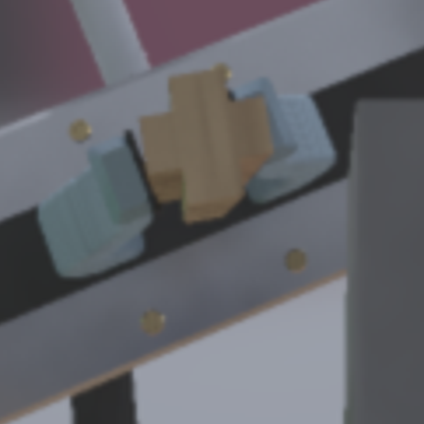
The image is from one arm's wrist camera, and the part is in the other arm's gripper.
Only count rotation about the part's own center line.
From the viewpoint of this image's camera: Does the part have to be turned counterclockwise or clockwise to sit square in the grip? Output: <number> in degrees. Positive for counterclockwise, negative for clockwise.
13
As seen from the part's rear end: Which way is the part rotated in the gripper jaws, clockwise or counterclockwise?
counterclockwise
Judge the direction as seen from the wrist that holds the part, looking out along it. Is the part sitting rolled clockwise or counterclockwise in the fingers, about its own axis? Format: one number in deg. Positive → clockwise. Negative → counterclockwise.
-13
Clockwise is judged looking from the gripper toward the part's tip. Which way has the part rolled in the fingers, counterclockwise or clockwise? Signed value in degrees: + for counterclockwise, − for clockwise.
13
